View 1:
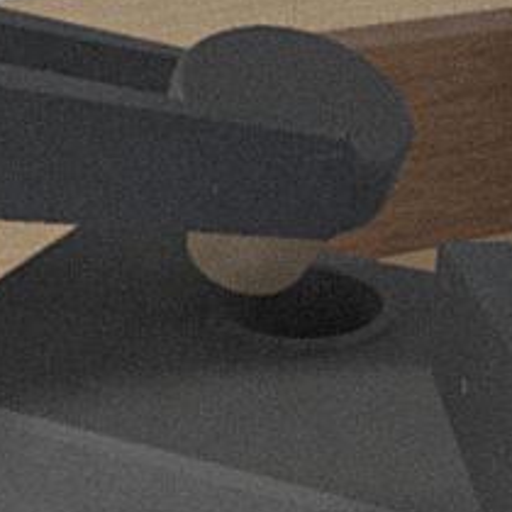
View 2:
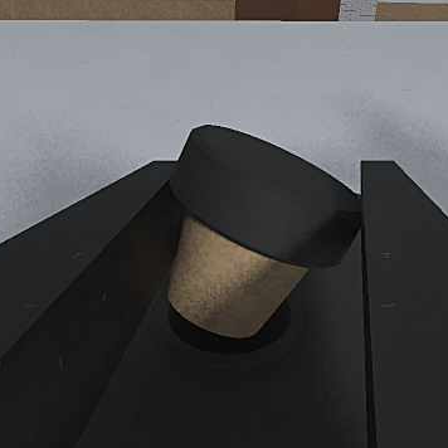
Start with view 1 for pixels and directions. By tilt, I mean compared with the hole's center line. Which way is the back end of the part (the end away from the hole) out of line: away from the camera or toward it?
Toward it
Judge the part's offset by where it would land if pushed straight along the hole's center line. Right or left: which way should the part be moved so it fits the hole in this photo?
right
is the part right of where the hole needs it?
no
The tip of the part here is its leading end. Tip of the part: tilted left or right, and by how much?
Left by 13.7°
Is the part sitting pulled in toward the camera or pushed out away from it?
Pushed out away from the camera, 2.1 mm.
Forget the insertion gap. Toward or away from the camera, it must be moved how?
Toward the camera
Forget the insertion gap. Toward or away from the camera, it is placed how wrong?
Too far away from the camera
